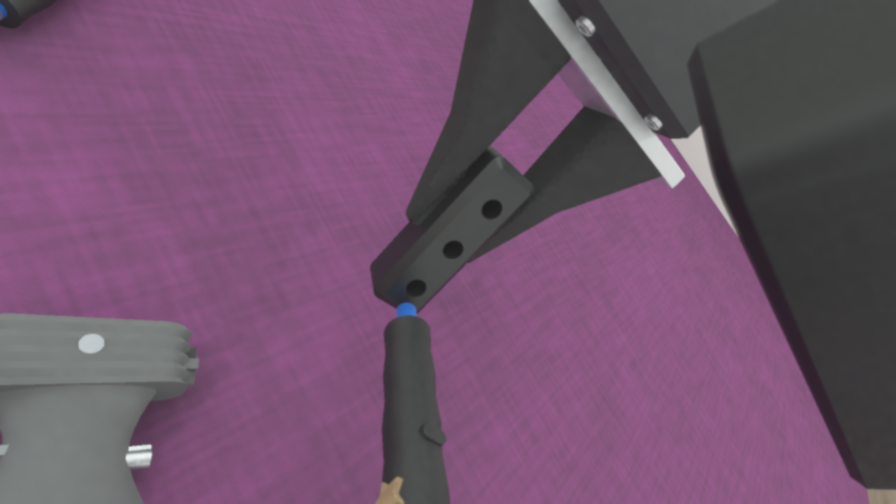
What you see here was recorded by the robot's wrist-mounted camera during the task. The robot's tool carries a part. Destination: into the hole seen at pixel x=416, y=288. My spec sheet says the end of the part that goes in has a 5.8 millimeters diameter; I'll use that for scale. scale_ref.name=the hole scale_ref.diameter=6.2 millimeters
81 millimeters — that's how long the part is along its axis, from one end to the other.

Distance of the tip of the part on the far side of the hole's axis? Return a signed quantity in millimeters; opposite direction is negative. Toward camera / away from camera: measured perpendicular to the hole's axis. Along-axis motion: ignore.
+5.0

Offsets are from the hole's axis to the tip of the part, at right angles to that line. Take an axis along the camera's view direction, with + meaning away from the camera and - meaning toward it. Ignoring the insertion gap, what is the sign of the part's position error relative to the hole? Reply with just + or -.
+

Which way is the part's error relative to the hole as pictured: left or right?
Left

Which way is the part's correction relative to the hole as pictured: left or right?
Right

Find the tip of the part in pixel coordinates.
(406, 310)

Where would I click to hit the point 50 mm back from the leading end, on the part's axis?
(413, 462)

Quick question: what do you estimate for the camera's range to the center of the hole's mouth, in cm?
13.4 cm

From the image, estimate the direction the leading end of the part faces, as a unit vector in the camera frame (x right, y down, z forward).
[-0.14, -0.50, 0.86]

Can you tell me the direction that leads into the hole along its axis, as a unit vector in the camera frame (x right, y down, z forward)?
[-0.25, -0.49, 0.84]

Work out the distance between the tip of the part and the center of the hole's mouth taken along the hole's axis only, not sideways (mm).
2.5 mm

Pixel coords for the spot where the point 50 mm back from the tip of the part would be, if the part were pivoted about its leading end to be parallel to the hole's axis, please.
(442, 457)

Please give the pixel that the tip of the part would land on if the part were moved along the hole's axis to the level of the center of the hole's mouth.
(404, 305)

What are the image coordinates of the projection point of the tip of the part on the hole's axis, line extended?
(417, 293)

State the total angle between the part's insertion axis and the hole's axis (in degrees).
6.7°
